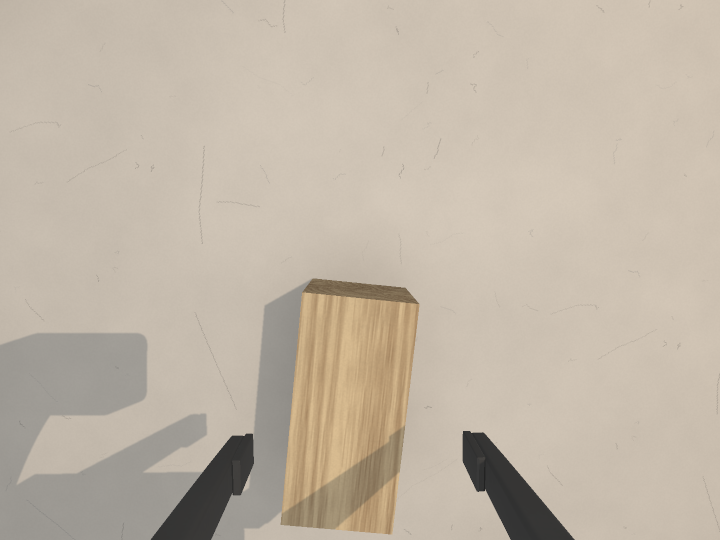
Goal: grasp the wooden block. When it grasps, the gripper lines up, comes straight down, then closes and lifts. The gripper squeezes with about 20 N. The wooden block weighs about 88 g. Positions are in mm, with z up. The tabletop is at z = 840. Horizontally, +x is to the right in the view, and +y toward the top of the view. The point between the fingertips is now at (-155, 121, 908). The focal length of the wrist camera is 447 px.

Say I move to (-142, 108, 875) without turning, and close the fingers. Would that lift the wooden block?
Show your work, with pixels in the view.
Open fingertips: (308, 436) and (474, 434)
Their height above the table: 35 mm
Way in: a finger hits the wooden block at (302, 457).
Answer: No

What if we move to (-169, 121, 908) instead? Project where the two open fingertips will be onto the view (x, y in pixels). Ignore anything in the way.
(207, 448) and (416, 445)

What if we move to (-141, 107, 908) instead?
(301, 490) and (507, 487)

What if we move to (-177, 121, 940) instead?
(126, 520) and (403, 516)

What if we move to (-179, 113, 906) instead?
(175, 470) and (381, 467)
